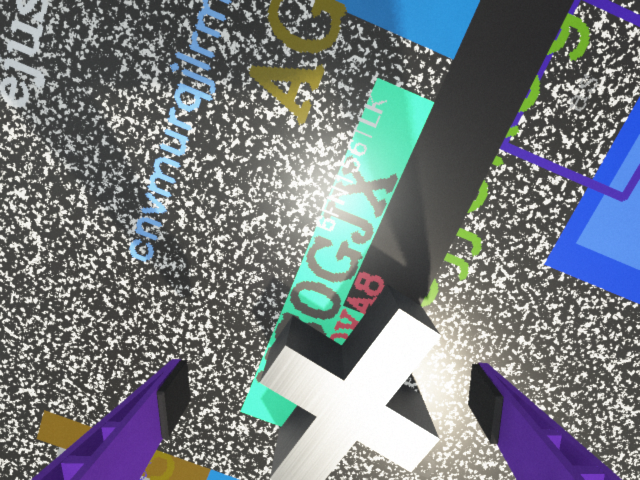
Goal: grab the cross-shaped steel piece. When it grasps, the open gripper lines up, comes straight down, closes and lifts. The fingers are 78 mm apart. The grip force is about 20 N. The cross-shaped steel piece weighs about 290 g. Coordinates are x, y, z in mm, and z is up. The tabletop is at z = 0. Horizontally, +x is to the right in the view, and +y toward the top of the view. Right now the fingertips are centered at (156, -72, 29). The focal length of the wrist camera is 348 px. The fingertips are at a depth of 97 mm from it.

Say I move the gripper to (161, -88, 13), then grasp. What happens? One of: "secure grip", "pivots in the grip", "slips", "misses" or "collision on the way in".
secure grip

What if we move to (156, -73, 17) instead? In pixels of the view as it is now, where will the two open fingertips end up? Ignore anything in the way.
(205, 356) and (453, 359)

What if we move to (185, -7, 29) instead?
(290, 137) and (621, 136)

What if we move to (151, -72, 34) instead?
(165, 390) and (459, 395)
